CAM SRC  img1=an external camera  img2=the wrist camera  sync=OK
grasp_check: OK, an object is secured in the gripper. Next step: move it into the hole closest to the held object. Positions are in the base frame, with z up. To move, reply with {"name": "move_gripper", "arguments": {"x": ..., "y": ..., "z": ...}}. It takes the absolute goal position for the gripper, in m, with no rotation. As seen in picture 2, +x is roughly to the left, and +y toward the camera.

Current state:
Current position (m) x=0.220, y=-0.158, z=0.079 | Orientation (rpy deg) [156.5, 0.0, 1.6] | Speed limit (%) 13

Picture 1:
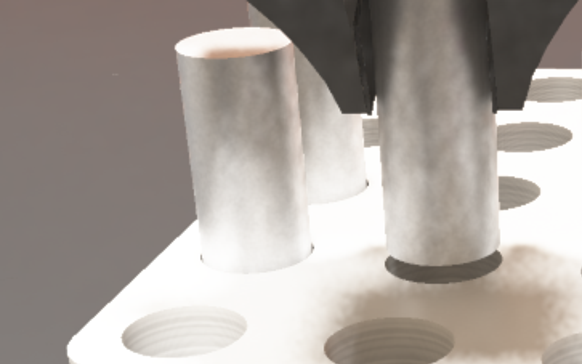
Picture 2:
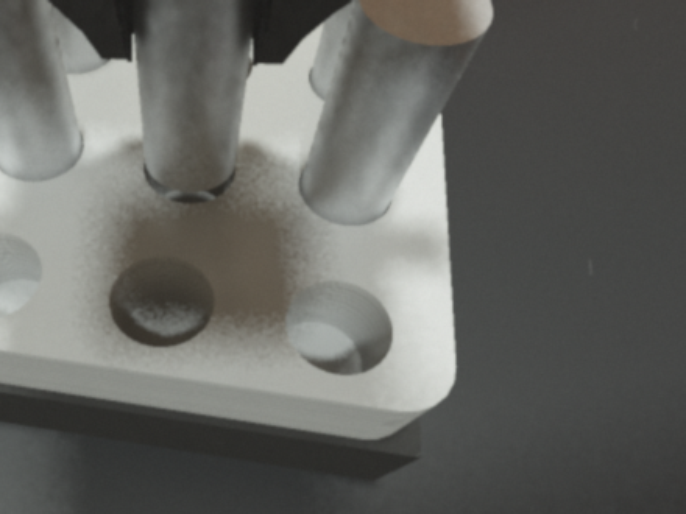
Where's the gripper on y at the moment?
-0.158 m
